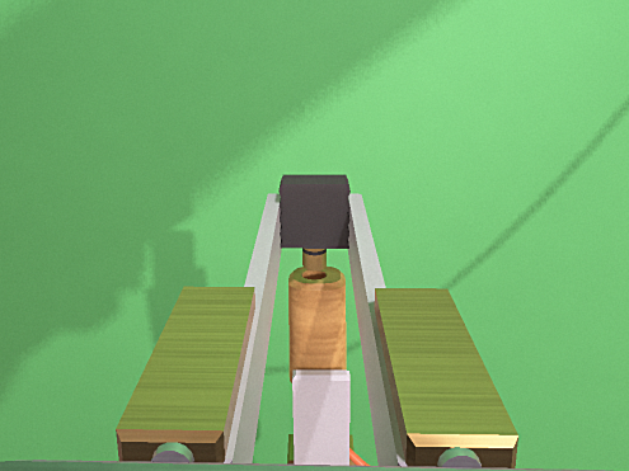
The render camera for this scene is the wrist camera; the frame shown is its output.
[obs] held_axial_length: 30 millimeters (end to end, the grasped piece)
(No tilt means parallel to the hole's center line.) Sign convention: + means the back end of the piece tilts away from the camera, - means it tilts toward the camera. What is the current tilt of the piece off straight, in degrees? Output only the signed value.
-8
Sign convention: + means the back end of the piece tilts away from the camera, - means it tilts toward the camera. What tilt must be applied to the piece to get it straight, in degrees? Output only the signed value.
+8
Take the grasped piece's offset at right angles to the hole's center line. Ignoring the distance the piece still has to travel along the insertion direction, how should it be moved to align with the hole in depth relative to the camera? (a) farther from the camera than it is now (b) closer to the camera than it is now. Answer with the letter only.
a
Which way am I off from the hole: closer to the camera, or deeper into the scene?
Closer to the camera.
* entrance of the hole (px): [314, 274]
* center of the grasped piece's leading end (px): [314, 265]
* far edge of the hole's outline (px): [314, 270]
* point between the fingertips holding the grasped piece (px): [314, 219]
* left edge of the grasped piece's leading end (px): [302, 265]
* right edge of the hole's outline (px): [326, 274]
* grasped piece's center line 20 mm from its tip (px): [314, 208]
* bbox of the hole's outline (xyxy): [302, 270, 326, 279]
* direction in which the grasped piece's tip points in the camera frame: [0.01, 0.98, 0.21]
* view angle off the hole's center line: 69°
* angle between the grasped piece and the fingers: 90°
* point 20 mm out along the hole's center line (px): [313, 218]
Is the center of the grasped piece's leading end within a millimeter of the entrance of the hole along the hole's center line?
no
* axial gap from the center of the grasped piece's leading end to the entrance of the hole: 6.5 mm
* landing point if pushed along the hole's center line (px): [314, 284]
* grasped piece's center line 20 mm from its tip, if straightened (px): [314, 206]
